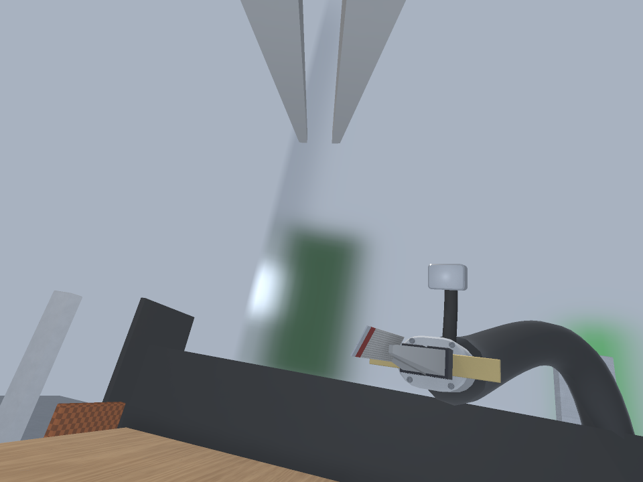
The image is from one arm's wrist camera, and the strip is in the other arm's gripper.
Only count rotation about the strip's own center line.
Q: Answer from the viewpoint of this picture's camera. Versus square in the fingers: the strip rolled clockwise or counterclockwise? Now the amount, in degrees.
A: Clockwise, 26.1 deg

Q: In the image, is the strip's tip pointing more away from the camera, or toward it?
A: Toward

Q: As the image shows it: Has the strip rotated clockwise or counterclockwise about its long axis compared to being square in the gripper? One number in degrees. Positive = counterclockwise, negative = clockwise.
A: -26.1
